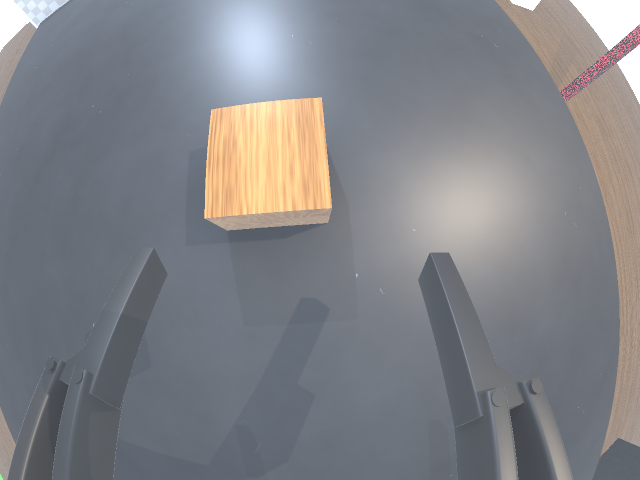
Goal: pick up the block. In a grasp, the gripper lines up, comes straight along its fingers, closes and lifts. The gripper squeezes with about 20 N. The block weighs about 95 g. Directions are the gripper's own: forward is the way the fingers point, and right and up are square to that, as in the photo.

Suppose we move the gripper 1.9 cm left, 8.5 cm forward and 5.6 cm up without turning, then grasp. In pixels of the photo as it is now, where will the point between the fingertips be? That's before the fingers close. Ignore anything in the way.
(263, 72)

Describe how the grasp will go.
The fingers miss it, and close on air.

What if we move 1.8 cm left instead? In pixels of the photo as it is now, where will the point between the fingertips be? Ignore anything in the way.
(238, 265)

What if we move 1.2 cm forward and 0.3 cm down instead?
(289, 248)

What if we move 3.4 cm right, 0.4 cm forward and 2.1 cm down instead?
(368, 294)

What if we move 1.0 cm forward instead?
(288, 247)
